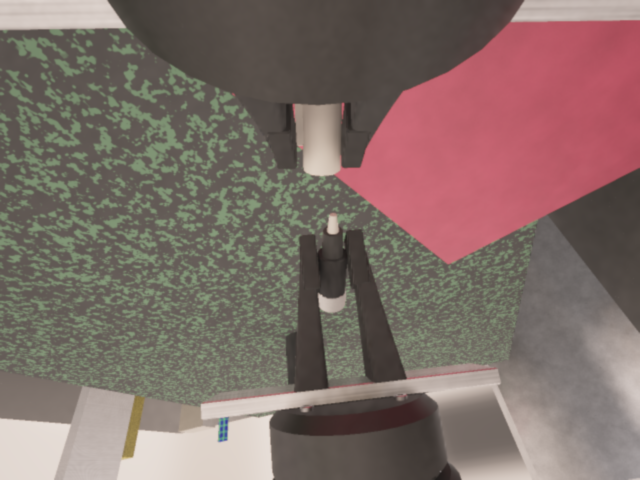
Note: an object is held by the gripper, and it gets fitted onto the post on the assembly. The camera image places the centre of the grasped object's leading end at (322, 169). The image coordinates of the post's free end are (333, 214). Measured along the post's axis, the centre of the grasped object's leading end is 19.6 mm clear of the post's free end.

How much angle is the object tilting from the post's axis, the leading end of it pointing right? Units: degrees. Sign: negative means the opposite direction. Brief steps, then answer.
Leading end at (322, 169)
20 mm back along its center line: (321, 114)
If it were straight, that would be at (321, 114)
The difference has a component of 0.2 px left
At about 2.85 px/mm, that's 0.2 / 2.85 = 0.1 mm
Its rear end leans asin(0.1 / 20) = 0° that way
=> 0
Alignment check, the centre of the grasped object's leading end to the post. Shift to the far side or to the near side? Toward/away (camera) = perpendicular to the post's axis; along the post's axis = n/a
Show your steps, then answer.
Leading end at (322, 169), post at (333, 214)
Gap along the axis ≈ 19.6 mm
Pushed straight on, it lands at (322, 212)
Its miss has a component of 2.0 px to the far side
Scale that way ≈ 1.21 px/mm
Offset = 2.0 / 1.21 = 1.7 mm
=> Near side
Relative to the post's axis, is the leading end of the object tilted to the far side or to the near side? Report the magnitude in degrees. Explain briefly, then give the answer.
Leading end at (322, 169)
20 mm back along its center line: (321, 114)
If it were straight, that would be at (321, 114)
The difference has a component of 0.6 px to the far side
At about 0.75 px/mm, that's 0.6 / 0.75 = 0.8 mm
Its rear end leans asin(0.8 / 20) = 2° that way, so its leading end points to the near side
=> Near side, 2°
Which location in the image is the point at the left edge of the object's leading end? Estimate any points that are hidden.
(303, 169)
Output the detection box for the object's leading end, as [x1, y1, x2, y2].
[303, 163, 340, 176]
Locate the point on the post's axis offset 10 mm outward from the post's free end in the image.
(333, 193)
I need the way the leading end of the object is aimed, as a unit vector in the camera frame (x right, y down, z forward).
[0.01, 0.82, 0.57]
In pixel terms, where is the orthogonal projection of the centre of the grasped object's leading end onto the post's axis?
(334, 170)
